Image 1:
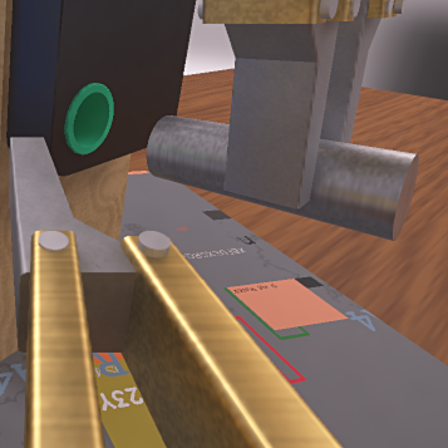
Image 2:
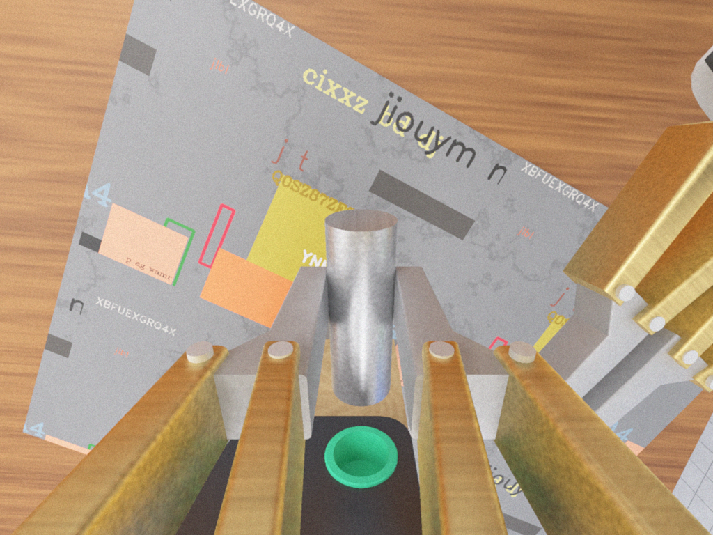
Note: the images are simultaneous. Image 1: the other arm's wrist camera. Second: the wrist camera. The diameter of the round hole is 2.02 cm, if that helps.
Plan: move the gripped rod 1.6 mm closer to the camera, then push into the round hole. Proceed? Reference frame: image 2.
No. Tilt the gripped rod's back end 5° farther from the camera, pivoting on its tip. Then make that move, and slide it straight in.
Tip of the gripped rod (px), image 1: (163, 146)
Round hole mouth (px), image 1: (92, 119)
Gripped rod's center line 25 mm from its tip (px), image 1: (247, 164)
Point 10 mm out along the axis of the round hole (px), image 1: (115, 126)
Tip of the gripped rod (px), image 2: (361, 384)
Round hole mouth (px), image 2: (361, 452)
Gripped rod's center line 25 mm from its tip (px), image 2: (361, 321)
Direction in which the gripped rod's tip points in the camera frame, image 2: [0.00, 0.91, 0.42]
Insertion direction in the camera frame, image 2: [0.00, 0.94, 0.34]
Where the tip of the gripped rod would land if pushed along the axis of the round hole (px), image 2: (361, 448)
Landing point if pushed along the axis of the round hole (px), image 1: (91, 124)

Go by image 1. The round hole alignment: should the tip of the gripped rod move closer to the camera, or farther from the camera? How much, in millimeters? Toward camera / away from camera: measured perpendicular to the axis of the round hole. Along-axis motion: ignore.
0.6 mm closer
